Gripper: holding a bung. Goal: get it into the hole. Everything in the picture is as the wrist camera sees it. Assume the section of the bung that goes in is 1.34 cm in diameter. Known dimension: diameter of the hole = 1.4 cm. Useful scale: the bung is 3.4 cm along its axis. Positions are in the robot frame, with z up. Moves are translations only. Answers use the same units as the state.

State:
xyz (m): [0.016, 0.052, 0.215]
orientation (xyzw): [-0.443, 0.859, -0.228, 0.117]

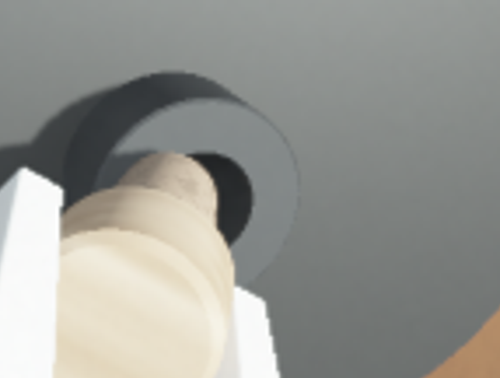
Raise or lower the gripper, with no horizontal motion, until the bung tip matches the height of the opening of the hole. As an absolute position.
[0.016, 0.052, 0.212]
